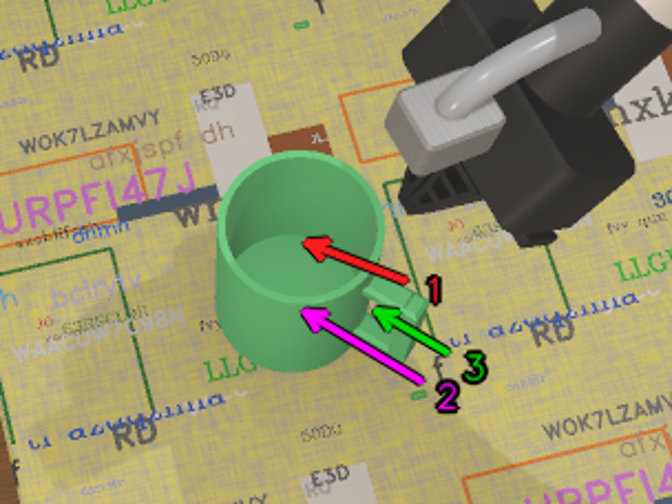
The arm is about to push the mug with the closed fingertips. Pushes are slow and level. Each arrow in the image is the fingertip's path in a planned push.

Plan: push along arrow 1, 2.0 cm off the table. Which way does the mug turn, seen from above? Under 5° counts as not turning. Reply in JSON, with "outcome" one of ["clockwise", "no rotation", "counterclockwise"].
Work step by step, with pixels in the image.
The push goes from (404, 280) to (307, 243).
In the image, it goes mostly left.
The center of mass is at (306, 277). Projected to the push's height, it's at (303, 292).
The push's line passes above the center of mass.
Pushing left, above the center of mass, turns it counterclockwise.
Answer: {"outcome": "counterclockwise"}
